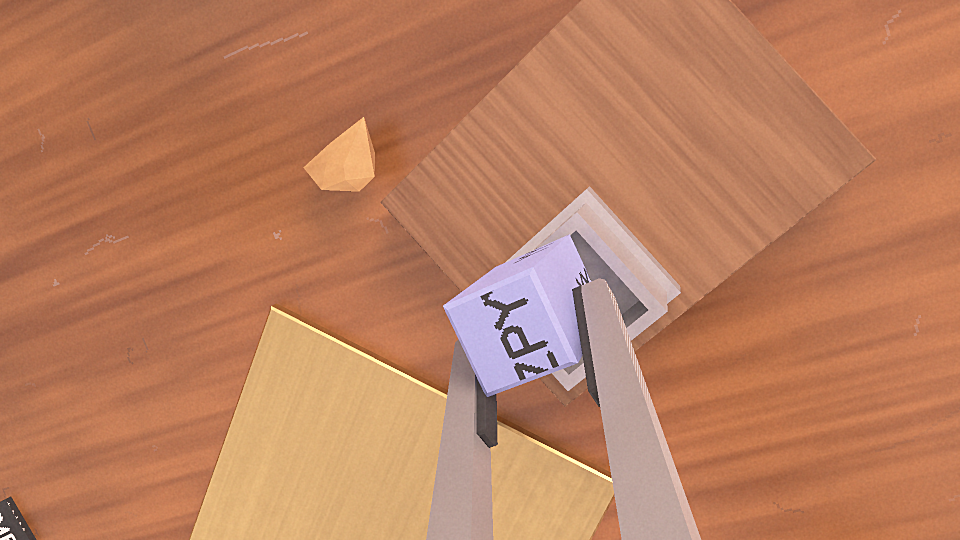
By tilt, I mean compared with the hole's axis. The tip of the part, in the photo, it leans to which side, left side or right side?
right

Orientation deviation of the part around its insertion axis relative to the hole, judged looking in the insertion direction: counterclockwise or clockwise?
clockwise

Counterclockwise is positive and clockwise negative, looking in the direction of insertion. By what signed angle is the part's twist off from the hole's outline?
-17°

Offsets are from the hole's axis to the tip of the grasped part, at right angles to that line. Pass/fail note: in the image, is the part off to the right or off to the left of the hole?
Off to the left

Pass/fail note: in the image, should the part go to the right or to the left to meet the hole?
To the right

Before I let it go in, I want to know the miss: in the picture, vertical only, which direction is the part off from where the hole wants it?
Up
